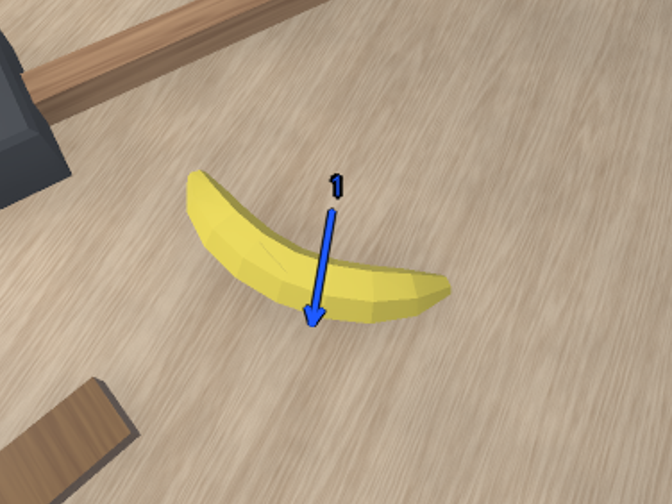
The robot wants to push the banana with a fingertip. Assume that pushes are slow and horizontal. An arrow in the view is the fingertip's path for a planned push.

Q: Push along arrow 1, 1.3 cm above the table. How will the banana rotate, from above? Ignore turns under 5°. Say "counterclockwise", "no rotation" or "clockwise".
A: clockwise

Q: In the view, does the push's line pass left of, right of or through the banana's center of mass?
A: Right of it

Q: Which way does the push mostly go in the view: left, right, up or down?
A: down

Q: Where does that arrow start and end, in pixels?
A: From [332, 211] to [312, 323]
